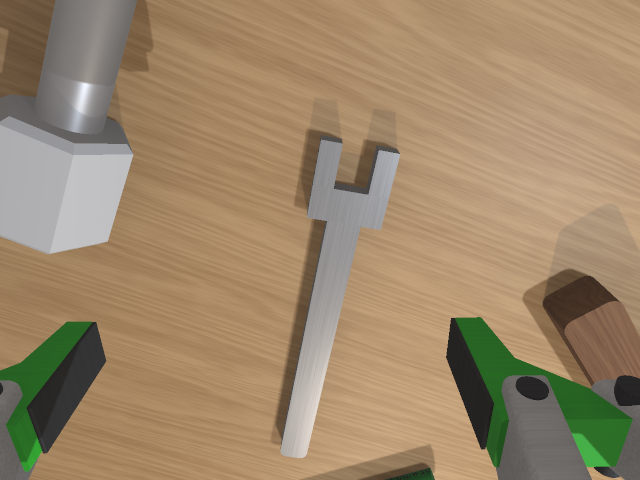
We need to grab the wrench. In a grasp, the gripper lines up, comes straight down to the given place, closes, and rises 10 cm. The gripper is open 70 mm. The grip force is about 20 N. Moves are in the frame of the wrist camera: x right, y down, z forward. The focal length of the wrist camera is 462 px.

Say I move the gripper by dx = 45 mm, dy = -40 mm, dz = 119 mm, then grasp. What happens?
A finger hits the wrench on the way in.

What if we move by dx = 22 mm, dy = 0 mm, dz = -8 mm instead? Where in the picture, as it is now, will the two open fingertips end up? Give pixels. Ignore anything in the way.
(201, 351) and (582, 347)

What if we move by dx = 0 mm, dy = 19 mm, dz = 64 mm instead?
(190, 354) and (395, 352)
